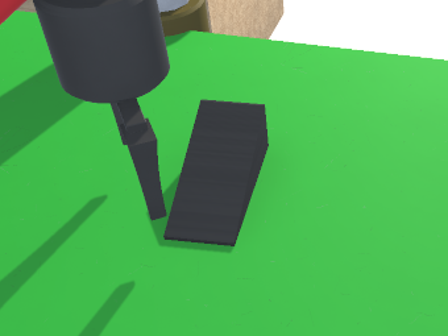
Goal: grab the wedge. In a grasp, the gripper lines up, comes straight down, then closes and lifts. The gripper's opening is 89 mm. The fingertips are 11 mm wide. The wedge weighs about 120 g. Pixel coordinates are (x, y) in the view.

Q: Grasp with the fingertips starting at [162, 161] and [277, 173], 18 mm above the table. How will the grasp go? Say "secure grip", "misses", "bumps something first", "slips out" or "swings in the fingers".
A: secure grip
